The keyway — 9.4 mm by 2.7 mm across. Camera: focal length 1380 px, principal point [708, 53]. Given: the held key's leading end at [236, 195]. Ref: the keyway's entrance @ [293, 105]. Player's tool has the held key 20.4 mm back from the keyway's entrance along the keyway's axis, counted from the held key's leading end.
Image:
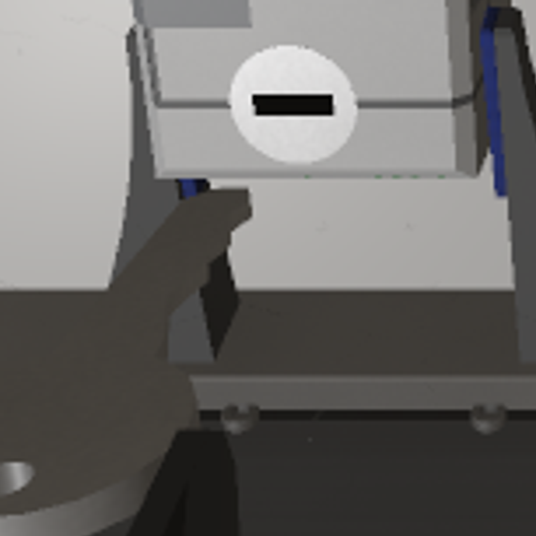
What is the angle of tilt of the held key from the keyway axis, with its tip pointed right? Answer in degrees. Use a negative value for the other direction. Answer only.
0
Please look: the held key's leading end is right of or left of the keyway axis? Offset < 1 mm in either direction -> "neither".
neither
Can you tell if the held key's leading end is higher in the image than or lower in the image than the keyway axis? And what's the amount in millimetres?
Lower, 2.1 mm
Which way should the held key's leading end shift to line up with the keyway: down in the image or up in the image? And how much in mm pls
Up, 2.1 mm
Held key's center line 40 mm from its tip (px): [64, 419]
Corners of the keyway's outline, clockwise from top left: [252, 94], [332, 94], [334, 115], [254, 115]
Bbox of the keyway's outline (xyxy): [252, 94, 334, 115]
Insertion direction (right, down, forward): [0.00, -0.32, 0.95]
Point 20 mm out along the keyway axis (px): [237, 175]
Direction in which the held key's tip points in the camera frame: [0.00, -0.32, 0.95]
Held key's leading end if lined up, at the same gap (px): [236, 177]
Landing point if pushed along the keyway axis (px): [293, 121]
